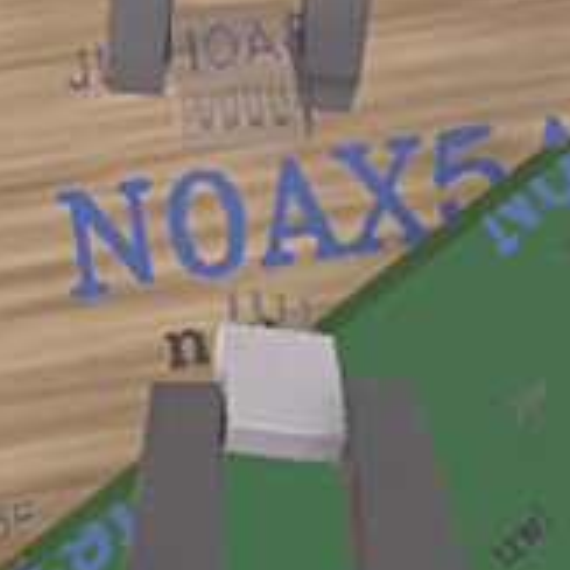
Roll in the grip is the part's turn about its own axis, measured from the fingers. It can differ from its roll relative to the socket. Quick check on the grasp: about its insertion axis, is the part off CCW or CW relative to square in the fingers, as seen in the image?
CW
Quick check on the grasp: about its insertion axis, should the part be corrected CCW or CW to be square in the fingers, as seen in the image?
CCW
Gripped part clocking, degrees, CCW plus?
-11°
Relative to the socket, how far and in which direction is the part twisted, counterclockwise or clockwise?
It's twisted 11° clockwise.
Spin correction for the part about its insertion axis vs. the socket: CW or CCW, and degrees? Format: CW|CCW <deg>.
CCW 11
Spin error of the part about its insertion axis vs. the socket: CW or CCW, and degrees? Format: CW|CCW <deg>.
CW 11
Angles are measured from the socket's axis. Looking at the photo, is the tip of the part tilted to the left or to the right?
To the right.
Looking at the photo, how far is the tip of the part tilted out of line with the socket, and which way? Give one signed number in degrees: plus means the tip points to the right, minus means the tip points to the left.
2°
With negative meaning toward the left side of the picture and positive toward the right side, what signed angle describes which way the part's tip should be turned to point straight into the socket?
-2°
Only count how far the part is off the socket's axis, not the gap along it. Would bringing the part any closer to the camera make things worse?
No
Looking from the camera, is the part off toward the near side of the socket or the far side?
Far side
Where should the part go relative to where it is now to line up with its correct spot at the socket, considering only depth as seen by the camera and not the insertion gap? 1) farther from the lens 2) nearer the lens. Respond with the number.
2
